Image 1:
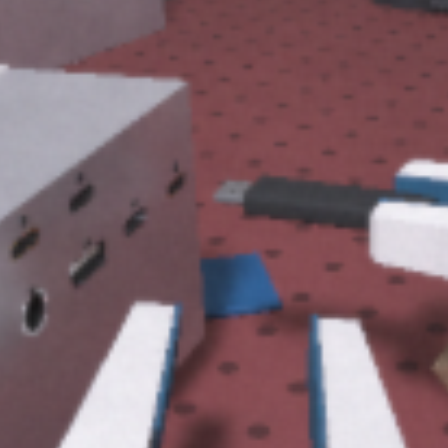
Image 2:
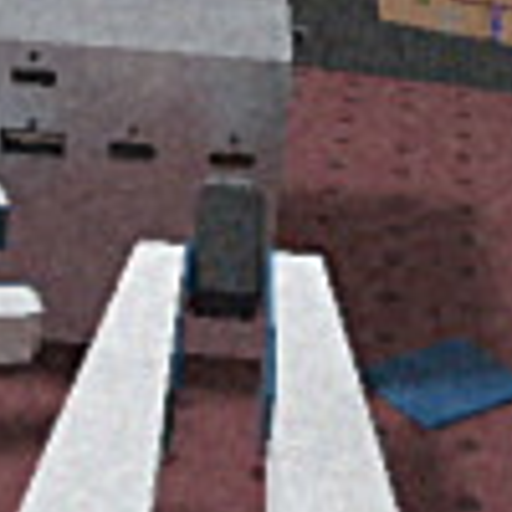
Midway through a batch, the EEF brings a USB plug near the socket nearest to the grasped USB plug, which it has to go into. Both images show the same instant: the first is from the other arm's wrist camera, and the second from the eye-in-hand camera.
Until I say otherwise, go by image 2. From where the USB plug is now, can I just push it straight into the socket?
Yes. It's lined up and straight, so guide it straight in.
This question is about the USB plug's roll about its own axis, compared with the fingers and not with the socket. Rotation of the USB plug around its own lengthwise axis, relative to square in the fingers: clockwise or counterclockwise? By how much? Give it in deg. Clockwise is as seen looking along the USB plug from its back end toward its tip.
Hard to tell from this view: somewhere between 8 degrees clockwise and 21 degrees counterclockwise. A closer look or another angle would help.
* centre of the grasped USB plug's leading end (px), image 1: (221, 190)
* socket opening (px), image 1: (176, 185)
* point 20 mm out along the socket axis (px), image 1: (265, 196)
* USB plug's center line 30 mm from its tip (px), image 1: (361, 208)
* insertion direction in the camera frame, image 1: [-0.89, -0.11, 0.44]
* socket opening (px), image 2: (232, 160)
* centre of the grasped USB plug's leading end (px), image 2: (231, 182)
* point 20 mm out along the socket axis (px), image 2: (230, 205)
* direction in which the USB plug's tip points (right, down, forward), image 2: [0.11, -0.35, 0.93]
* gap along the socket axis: 0.0104 m
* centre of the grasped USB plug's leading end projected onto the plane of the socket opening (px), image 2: (232, 160)
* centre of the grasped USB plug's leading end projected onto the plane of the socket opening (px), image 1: (176, 185)
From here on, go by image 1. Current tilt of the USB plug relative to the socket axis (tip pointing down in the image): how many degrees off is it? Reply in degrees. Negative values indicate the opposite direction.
0
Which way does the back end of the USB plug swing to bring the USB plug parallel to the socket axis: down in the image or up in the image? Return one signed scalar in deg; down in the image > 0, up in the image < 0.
0
